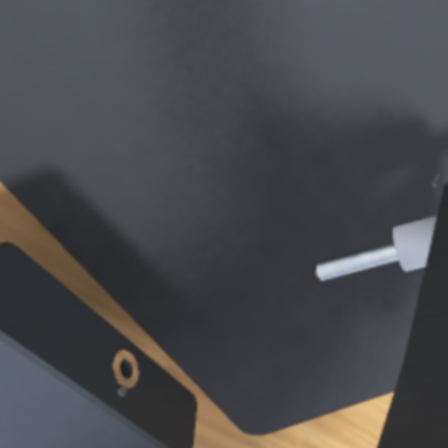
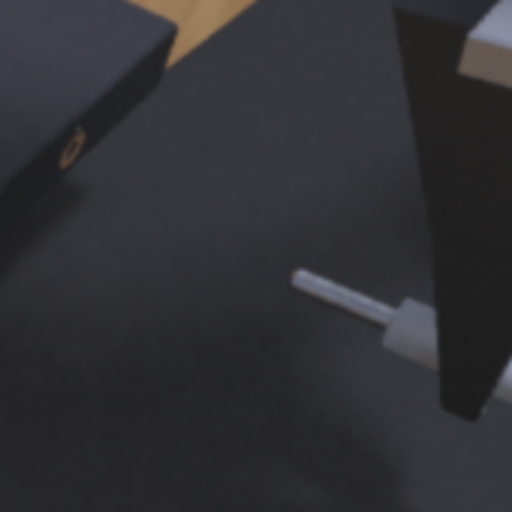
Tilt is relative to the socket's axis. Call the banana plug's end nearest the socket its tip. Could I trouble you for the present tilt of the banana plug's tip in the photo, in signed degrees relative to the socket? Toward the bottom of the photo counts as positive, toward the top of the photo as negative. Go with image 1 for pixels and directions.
-6.3°

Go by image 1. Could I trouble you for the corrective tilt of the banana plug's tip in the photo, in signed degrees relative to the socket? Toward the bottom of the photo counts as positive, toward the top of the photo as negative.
+6.3°

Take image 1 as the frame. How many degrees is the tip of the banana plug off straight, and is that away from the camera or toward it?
4.7°, away from the camera

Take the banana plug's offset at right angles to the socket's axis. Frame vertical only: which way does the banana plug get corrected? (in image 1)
Toward the bottom

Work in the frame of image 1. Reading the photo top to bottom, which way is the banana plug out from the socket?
Toward the top

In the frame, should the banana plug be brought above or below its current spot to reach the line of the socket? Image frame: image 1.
Below

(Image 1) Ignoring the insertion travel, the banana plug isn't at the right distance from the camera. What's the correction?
Bring it closer to the camera.
